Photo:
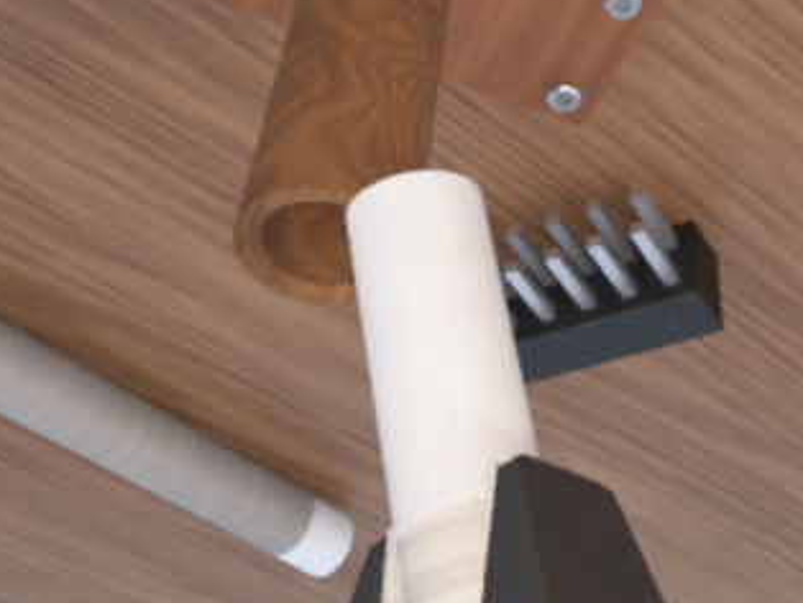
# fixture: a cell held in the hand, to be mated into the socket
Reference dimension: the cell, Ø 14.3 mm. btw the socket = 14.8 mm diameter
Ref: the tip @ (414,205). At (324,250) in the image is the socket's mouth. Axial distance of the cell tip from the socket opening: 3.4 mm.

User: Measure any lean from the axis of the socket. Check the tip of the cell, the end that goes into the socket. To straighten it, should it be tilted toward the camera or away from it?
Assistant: Away from it
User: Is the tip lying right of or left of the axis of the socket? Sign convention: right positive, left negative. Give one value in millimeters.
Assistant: 8.7
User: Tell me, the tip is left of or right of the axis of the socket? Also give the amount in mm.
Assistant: right, 8.7 mm
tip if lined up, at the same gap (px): (319,273)
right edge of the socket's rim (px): (388,261)
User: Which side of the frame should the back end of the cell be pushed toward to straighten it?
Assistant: Left
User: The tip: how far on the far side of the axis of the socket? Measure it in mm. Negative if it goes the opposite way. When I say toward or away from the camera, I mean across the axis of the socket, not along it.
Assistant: -13.8
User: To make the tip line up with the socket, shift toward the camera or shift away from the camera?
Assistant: away
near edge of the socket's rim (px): (330,207)
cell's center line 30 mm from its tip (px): (465,481)
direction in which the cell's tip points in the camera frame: [-0.20, -0.83, 0.51]
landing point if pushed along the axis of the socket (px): (417,181)
